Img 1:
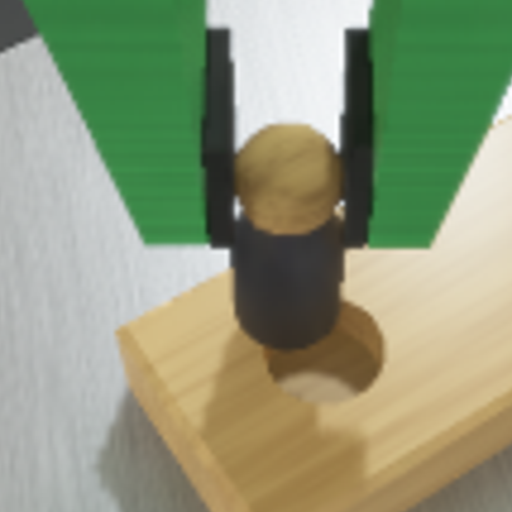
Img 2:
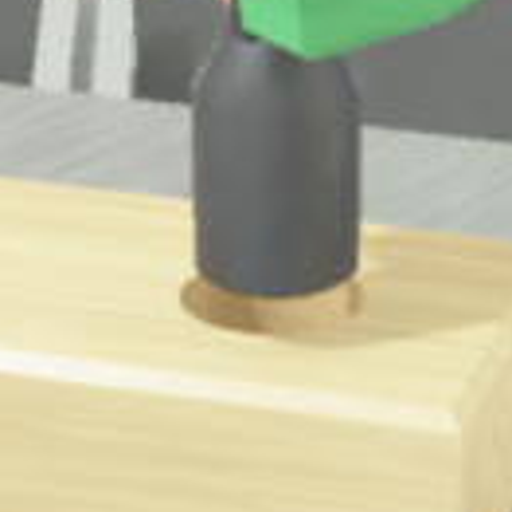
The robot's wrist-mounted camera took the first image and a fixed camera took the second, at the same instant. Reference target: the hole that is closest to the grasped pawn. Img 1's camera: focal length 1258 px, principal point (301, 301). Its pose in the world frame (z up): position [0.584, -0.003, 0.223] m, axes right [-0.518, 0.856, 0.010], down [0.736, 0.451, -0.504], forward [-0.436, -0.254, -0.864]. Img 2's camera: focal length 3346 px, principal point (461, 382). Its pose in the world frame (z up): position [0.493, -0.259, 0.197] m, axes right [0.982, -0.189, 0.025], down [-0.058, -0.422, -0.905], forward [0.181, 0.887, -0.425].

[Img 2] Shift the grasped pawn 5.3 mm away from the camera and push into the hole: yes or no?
Yes. It's already straight, so go ahead.
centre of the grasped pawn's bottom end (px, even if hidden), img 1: (287, 305)
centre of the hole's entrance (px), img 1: (324, 349)
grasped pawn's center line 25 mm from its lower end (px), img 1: (288, 173)
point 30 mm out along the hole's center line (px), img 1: (332, 197)
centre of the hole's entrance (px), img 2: (272, 296)
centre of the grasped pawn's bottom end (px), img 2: (276, 268)
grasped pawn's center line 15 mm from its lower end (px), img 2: (276, 69)
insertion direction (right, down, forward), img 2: [-0.03, 0.90, 0.43]
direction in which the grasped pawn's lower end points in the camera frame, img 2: [-0.02, 0.91, 0.42]
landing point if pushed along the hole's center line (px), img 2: (276, 325)
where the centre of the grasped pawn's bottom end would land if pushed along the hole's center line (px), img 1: (287, 325)
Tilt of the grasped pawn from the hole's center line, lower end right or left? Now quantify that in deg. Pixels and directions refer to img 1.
left, 0.2°
